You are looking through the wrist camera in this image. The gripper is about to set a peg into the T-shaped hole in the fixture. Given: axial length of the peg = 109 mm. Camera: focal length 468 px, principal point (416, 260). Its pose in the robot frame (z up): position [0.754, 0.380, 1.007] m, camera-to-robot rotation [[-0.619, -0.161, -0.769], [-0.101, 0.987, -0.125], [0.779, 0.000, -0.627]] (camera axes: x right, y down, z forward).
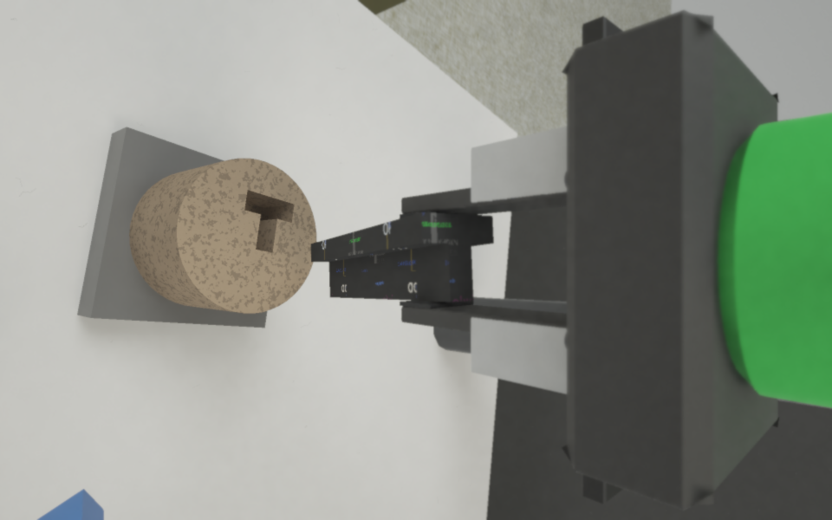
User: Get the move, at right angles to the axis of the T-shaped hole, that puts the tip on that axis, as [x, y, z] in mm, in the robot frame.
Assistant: [25.1, -20.1, 0.0]
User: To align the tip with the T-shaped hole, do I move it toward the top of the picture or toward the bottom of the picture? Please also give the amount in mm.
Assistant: 25 mm up
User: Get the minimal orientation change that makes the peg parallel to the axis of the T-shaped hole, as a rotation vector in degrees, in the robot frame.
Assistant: [0, -21, 0]
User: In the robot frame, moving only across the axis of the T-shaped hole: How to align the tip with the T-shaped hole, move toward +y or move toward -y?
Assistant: -y
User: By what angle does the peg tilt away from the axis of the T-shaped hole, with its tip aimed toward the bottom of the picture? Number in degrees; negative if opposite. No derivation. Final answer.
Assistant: +4
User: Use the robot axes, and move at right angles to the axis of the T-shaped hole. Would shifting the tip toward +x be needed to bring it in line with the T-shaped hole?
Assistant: yes
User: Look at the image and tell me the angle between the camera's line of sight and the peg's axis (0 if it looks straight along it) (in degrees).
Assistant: 21
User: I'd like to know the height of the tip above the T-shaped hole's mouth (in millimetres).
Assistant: 29
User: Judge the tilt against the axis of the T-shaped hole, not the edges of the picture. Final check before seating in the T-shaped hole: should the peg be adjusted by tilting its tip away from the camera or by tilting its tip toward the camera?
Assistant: It should be adjusted by tilting its tip 21° toward the camera.
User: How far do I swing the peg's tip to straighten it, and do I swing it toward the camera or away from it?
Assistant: 21°, toward the camera
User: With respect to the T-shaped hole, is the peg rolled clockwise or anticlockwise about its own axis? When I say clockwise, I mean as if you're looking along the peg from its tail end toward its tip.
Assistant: anticlockwise
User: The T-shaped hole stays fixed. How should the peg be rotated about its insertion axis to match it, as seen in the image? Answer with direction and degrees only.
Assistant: clockwise 9 degrees
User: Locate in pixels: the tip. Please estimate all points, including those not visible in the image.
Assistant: (337, 270)
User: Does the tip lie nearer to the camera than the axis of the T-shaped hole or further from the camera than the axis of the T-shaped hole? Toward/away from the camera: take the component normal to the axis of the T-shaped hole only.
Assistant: further
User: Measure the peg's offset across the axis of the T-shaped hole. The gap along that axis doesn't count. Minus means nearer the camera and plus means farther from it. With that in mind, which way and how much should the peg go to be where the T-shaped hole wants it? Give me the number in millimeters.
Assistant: -20 mm
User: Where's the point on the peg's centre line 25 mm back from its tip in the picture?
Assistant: (356, 268)
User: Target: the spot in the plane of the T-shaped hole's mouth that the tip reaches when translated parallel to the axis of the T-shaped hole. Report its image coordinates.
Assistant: (302, 269)
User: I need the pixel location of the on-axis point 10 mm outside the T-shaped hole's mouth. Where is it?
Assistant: (279, 223)
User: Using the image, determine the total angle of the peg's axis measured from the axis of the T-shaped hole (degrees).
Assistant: 21
